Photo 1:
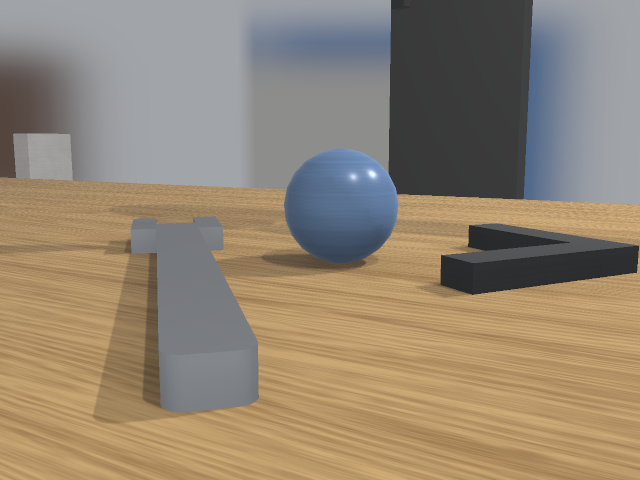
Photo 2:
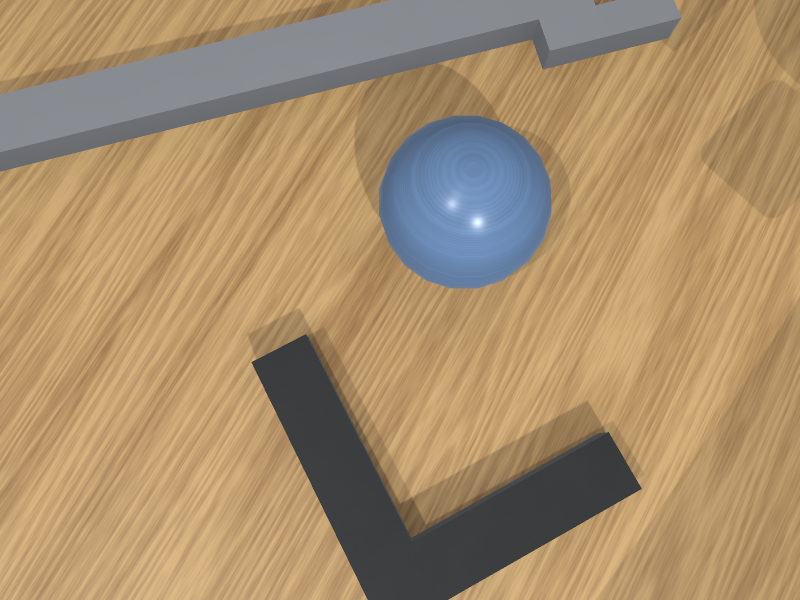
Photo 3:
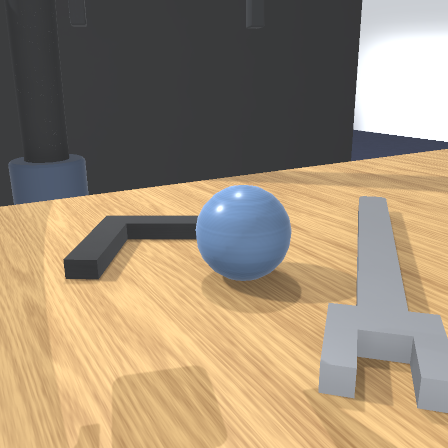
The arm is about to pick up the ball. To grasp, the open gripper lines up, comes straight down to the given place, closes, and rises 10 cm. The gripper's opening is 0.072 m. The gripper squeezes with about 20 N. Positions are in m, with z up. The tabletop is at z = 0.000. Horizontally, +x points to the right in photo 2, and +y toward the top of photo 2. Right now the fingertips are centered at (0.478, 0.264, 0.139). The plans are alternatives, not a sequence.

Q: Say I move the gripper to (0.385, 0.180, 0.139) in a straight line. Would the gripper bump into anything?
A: No

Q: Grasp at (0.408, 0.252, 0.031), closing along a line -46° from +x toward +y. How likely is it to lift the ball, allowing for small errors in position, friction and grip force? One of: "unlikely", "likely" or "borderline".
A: unlikely

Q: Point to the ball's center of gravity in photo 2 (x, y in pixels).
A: (464, 203)

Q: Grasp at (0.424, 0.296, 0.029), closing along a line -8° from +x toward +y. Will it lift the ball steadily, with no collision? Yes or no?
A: No

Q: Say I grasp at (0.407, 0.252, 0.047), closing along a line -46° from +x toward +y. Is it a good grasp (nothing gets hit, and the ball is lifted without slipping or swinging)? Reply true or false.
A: false

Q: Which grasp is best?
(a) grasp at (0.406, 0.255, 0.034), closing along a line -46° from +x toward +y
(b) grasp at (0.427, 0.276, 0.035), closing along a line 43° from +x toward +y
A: (b)
